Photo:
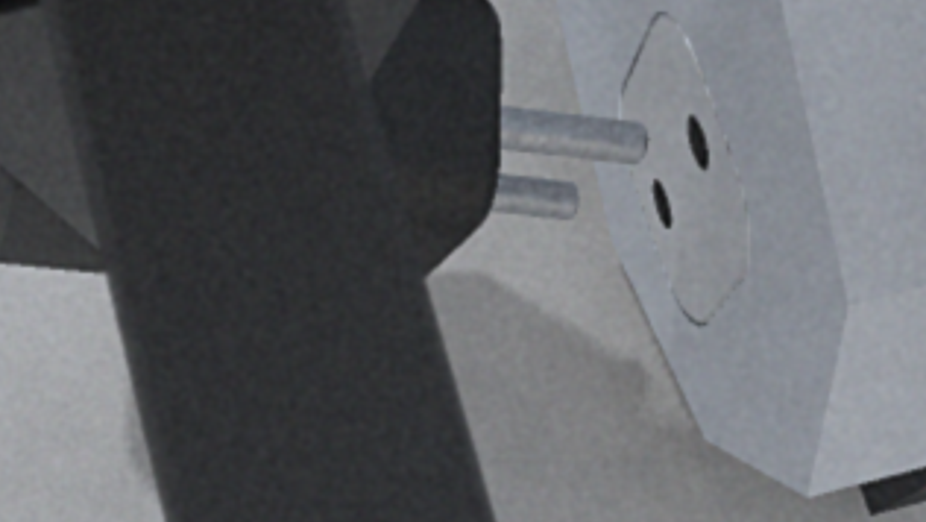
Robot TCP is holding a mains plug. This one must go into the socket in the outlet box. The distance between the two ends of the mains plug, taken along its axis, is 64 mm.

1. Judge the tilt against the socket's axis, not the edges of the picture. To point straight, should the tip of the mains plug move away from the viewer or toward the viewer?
toward
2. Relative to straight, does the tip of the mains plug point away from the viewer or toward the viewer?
away
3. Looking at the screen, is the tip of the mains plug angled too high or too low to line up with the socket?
Too low
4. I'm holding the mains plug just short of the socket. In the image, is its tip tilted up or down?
Down
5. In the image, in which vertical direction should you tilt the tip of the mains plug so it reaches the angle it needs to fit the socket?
Up
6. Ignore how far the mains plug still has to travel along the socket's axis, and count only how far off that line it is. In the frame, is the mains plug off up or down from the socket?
up
